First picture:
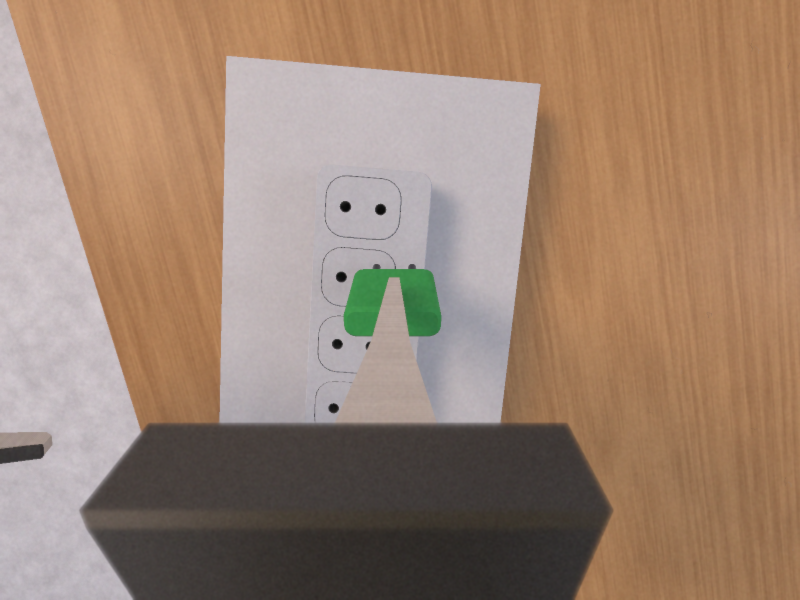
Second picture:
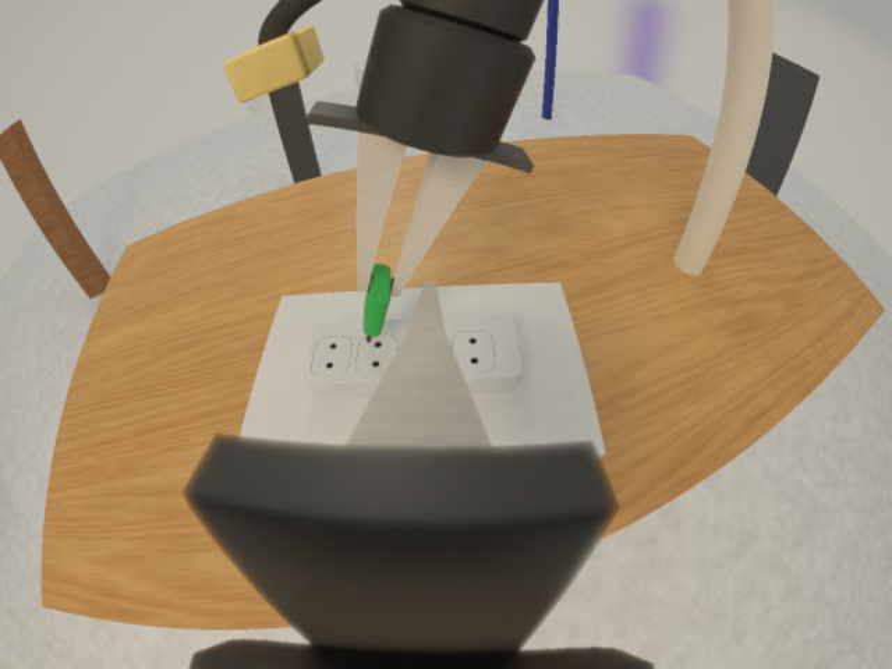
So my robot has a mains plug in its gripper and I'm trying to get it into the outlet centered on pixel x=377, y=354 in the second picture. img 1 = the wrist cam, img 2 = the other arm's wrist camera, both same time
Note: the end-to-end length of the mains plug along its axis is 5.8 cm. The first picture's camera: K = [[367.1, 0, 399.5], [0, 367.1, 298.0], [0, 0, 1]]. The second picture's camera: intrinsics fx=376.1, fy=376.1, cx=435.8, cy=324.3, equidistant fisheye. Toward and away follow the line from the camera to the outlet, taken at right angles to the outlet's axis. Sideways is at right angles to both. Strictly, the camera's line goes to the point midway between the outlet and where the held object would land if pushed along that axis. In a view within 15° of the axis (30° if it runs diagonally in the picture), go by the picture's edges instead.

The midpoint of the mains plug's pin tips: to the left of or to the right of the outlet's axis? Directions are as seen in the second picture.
Left

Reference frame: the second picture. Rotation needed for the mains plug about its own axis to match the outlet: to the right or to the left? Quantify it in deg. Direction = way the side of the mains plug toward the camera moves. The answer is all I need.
5° left

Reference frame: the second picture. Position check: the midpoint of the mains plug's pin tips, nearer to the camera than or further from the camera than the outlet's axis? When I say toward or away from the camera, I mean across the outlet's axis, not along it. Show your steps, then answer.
Tip at [368, 331], outlet at [377, 354]
Gap along the axis ≈ 5.1 mm
Pushed straight in, it lands at [369, 335]
Its miss has a component of 20.1 px further from the camera
Scale that way ≈ 0.96 px/mm
Offset = 20.1 / 0.96 = 20.9 mm
So: Further

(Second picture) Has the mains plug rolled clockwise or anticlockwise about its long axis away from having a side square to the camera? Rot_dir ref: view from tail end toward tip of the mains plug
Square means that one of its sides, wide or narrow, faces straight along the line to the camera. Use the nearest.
Anticlockwise
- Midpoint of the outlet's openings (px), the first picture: [358, 278]
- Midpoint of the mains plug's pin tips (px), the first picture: [394, 267]
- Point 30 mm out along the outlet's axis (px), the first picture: [352, 282]
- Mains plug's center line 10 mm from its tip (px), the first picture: [394, 274]
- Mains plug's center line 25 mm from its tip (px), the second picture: [373, 311]
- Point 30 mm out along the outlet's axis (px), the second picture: [369, 330]
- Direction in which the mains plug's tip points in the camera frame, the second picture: [-0.29, 0.63, 0.72]
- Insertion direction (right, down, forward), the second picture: [0.06, 0.64, 0.77]
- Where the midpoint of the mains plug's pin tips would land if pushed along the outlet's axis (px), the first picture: [394, 266]
